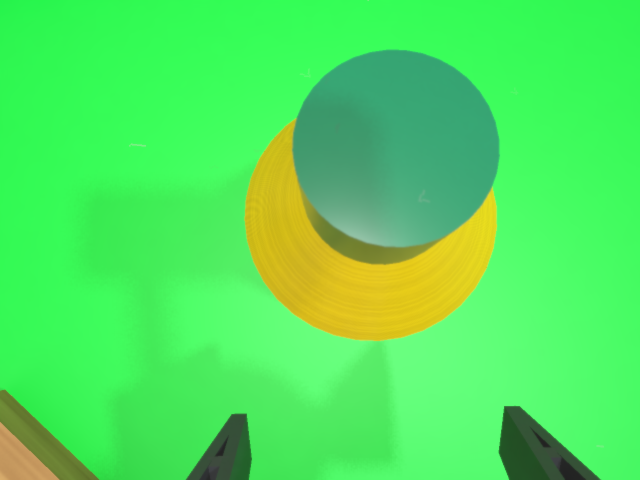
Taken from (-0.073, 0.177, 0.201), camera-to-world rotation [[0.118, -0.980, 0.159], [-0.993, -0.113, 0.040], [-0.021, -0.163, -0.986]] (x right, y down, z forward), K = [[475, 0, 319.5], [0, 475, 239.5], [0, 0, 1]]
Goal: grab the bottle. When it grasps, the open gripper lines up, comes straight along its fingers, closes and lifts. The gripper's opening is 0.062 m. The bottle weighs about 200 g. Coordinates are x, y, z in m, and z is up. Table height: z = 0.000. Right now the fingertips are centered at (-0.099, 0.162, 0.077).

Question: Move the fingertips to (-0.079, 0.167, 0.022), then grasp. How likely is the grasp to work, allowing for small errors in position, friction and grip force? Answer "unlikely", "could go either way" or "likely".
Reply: unlikely
